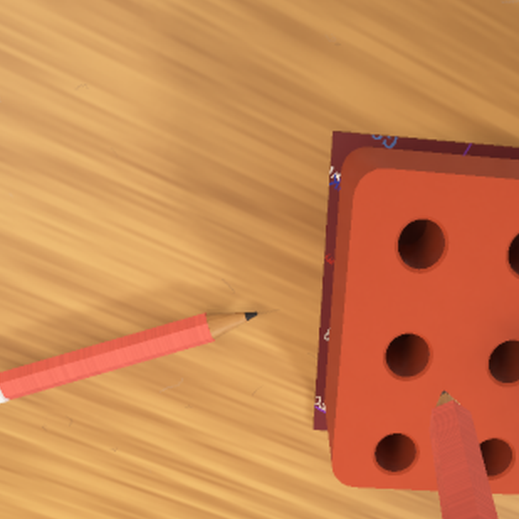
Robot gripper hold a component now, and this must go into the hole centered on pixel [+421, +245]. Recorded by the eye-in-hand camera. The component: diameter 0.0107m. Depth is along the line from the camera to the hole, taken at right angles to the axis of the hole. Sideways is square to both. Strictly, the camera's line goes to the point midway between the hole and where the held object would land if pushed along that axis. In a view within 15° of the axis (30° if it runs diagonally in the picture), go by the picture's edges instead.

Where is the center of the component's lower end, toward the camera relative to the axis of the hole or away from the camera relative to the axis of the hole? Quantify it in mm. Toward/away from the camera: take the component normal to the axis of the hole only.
22.7 mm away
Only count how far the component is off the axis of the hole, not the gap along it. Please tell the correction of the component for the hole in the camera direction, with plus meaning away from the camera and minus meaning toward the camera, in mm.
-22.7 mm
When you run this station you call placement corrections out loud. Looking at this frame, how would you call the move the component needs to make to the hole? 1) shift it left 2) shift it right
2
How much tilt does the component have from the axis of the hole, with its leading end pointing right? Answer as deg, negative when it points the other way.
+5
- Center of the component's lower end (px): [444, 392]
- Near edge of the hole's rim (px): [410, 223]
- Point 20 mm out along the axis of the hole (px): [432, 260]
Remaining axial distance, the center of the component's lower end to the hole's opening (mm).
Hard to tell when looking along the axis: about 35 to 63 mm. A side view would settle it.
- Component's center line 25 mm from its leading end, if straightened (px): [461, 430]
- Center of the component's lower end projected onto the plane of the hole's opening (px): [417, 336]
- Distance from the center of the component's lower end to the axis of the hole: 26.6 mm
